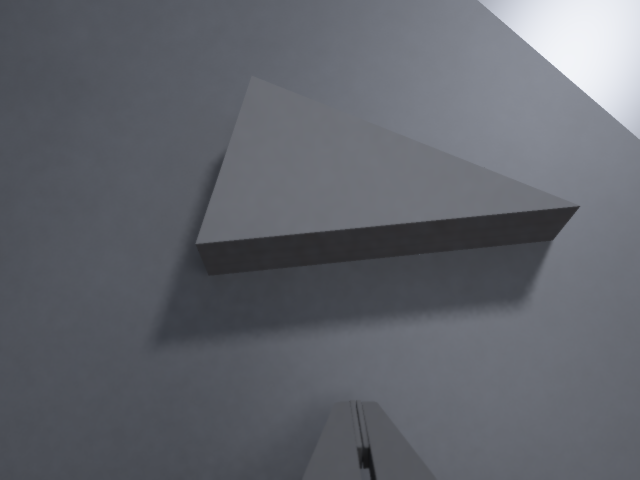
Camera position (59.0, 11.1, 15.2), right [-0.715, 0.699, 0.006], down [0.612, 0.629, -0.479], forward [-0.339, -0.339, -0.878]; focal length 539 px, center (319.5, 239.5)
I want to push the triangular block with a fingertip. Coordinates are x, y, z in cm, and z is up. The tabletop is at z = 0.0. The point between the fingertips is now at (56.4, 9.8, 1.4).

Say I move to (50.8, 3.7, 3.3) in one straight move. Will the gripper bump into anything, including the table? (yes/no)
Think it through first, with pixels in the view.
Path of the gripper's tip: (355, 409) to (341, 103)
Height above the table: 1.4 cm to 3.3 cm
Nothing is in the way.
Answer: no

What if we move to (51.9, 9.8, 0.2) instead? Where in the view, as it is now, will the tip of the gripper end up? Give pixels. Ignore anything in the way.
(458, 308)

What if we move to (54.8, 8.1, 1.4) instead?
(350, 319)

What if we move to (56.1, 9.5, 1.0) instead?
(353, 399)

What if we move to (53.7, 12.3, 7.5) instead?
(620, 322)
